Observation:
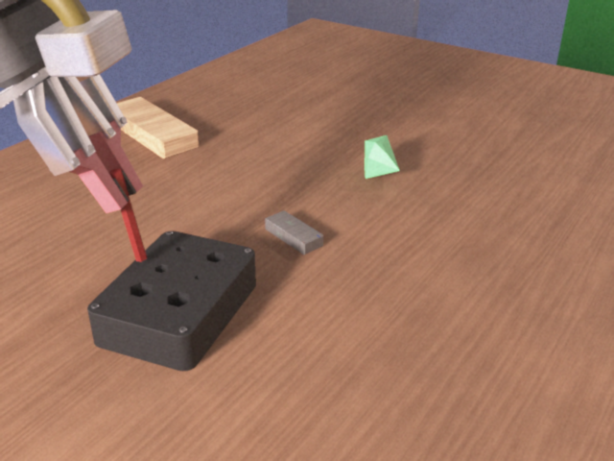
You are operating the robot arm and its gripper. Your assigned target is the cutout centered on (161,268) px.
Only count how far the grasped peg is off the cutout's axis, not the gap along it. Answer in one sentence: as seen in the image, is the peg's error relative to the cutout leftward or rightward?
Its error is leftward.
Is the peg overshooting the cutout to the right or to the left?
left
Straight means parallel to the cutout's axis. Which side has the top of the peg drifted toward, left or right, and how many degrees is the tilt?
Left, 7°
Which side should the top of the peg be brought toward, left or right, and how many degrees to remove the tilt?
Right, 7°
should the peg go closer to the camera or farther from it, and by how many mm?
closer to the camera, 10.0 mm
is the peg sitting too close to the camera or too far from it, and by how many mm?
too far from the camera, 10.0 mm
